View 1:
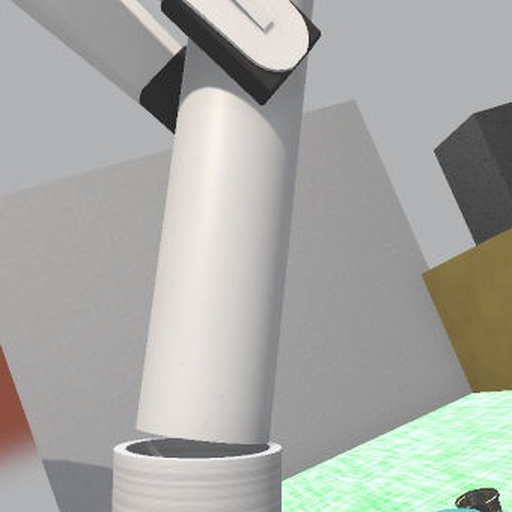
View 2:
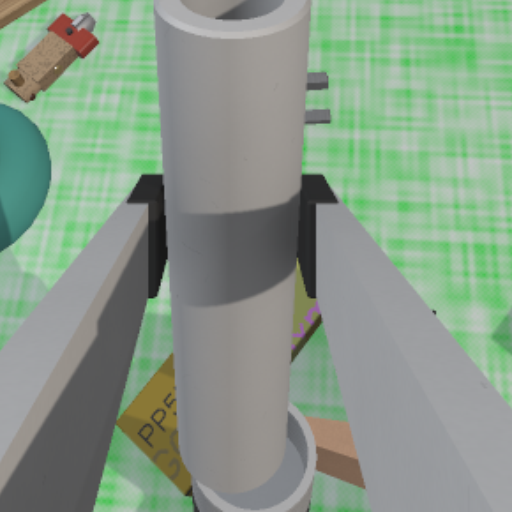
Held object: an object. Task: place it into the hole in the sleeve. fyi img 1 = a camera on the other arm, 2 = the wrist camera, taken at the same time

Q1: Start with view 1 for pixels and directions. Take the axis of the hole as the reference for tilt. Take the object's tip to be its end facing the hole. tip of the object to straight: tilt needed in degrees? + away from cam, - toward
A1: +1.8°
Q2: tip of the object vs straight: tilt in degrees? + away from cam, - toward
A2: -1.8°
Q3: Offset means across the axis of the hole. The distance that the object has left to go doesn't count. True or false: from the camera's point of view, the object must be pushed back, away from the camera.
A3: False
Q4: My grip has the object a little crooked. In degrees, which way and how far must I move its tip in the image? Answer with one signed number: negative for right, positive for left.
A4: -6.2°
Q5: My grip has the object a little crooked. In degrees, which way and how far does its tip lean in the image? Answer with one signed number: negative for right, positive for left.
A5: 6.2°
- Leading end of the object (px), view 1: (202, 434)
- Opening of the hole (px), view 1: (198, 446)
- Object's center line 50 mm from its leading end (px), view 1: (230, 195)
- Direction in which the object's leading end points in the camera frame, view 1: [-0.11, 0.99, -0.12]
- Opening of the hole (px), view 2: (253, 450)
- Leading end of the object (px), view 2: (232, 438)
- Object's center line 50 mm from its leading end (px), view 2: (232, 300)
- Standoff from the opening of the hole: 1.6 mm
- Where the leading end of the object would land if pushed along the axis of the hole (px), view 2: (232, 441)
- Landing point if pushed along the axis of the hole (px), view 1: (202, 442)
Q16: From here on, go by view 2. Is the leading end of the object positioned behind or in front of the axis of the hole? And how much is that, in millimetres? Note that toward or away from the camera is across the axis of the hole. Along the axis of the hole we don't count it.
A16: Behind, 1.9 mm
